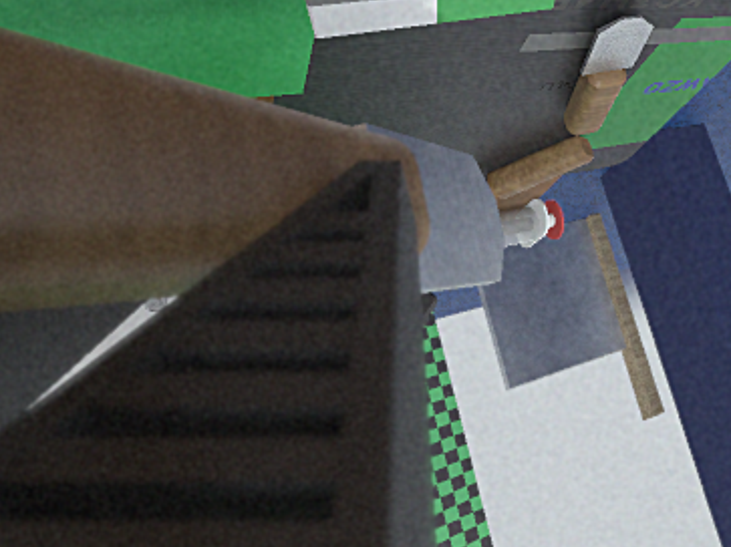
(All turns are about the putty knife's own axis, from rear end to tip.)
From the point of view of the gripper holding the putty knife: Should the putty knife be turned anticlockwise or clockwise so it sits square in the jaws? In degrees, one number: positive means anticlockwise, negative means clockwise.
-16.2
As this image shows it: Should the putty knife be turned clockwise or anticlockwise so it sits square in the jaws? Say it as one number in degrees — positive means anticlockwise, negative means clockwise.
-16.2
